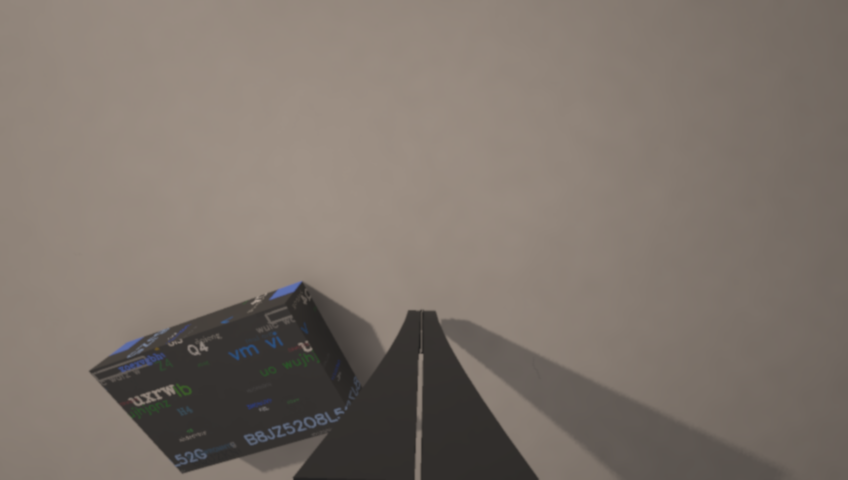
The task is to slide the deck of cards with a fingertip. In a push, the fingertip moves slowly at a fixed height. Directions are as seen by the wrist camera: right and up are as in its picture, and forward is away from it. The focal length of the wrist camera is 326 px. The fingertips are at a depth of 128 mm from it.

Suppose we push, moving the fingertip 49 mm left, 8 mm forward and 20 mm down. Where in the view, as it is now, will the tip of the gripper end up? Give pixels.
(304, 359)

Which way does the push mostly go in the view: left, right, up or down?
left

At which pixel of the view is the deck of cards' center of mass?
(238, 382)

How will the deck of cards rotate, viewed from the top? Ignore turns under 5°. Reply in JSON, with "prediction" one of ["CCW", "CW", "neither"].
{"prediction": "neither"}

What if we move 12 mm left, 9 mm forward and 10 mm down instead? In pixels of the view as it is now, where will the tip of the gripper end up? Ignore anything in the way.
(394, 334)

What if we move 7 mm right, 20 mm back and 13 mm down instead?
(442, 368)

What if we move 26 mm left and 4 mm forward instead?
(357, 313)
